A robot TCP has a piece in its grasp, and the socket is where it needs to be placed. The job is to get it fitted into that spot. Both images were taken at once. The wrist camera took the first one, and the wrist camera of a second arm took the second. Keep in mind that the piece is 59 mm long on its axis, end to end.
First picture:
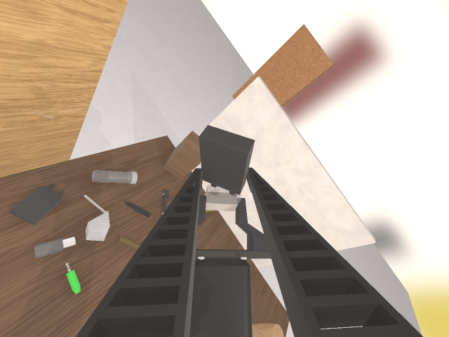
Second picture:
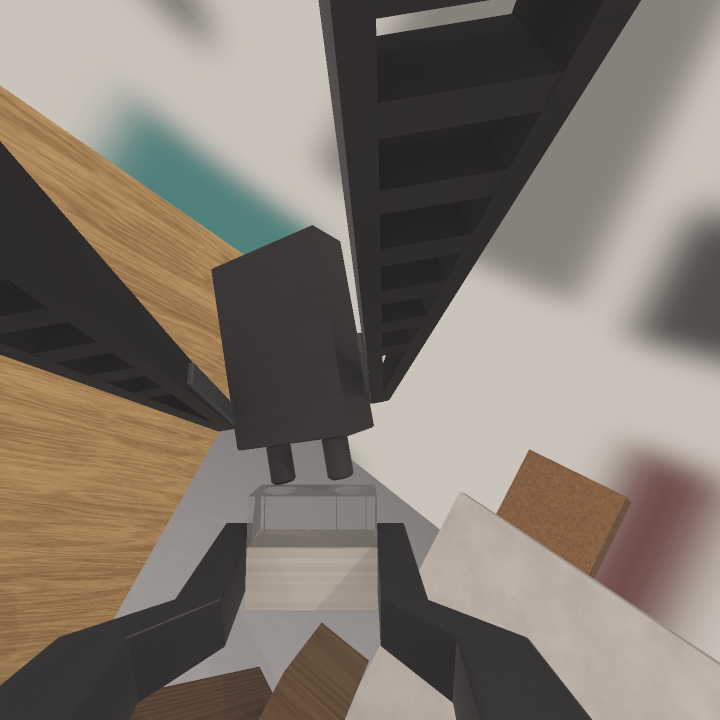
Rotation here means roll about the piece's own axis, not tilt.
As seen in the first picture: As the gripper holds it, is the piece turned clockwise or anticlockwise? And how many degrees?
26.9 degrees clockwise
